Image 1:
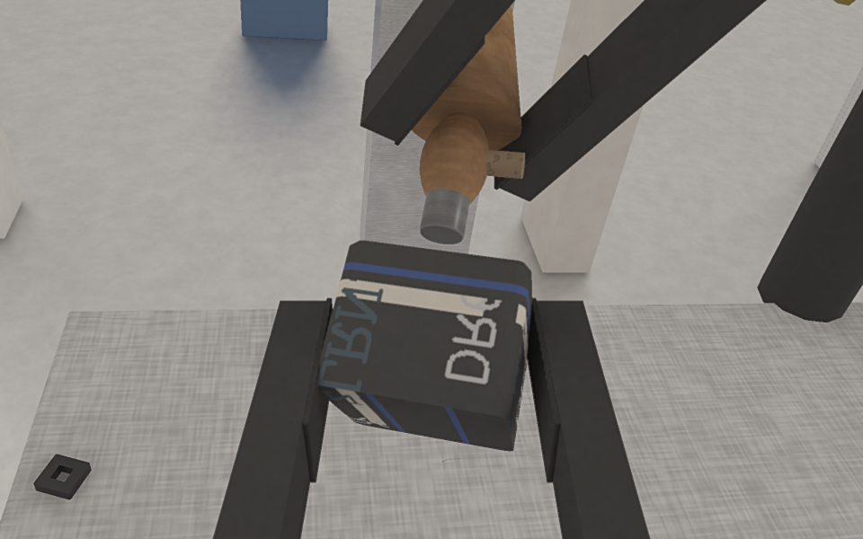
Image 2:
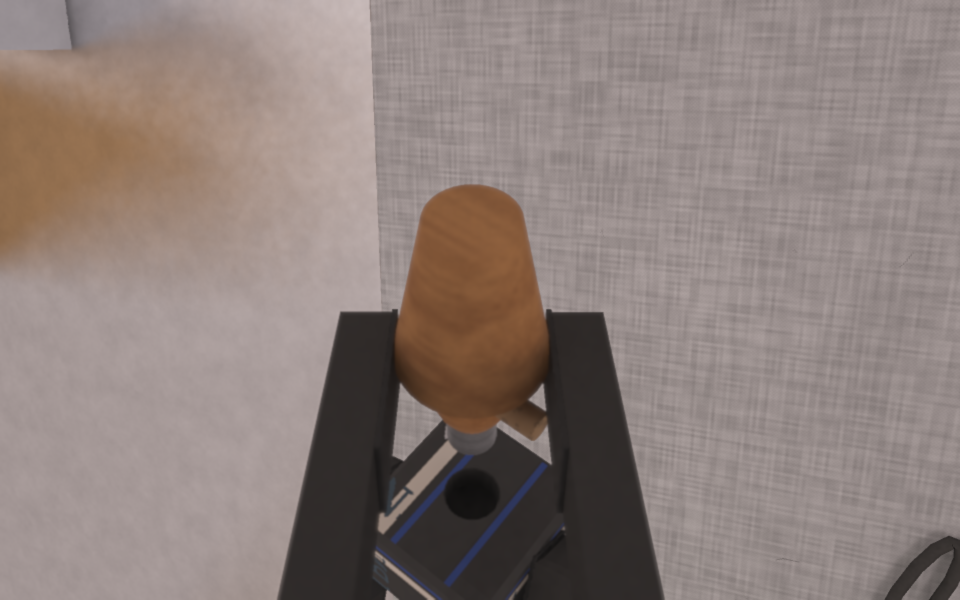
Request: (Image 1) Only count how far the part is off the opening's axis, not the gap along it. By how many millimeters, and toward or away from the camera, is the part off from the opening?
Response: 5.1 mm away from the camera.
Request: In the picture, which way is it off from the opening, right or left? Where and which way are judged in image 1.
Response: left
